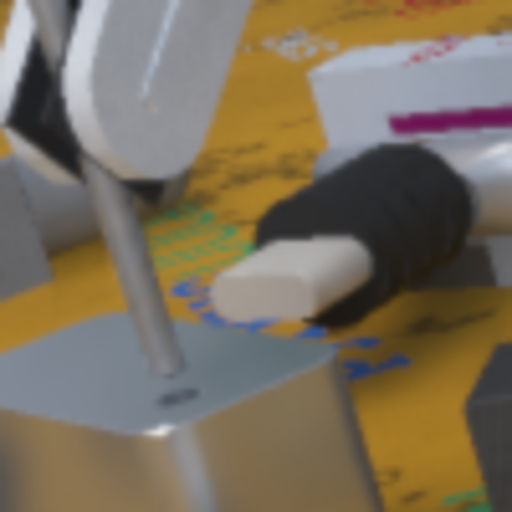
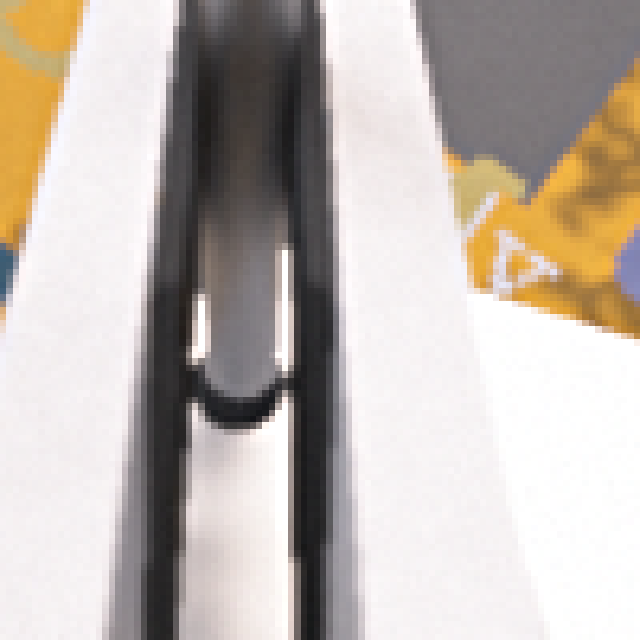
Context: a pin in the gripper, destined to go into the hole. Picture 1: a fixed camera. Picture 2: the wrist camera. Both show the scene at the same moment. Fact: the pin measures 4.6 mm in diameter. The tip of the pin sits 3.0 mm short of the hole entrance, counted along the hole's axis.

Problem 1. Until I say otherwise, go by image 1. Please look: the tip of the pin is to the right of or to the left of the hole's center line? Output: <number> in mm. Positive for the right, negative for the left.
0
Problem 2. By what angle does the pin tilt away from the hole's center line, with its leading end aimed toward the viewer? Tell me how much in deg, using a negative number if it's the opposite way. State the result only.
0
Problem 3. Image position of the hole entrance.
(178, 397)
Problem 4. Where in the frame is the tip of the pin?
(169, 375)
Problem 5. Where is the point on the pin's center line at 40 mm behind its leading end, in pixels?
(66, 61)
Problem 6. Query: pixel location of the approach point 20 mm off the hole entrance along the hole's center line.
(128, 245)
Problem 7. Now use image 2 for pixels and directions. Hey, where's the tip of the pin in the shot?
(241, 365)
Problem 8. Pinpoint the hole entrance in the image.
(238, 383)
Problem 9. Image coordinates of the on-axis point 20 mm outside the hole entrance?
(242, 256)
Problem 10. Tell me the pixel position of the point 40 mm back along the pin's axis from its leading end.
(249, 64)
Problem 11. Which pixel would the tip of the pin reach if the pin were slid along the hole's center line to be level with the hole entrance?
(241, 382)
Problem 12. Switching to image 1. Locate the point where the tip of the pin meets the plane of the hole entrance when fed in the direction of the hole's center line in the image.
(176, 397)
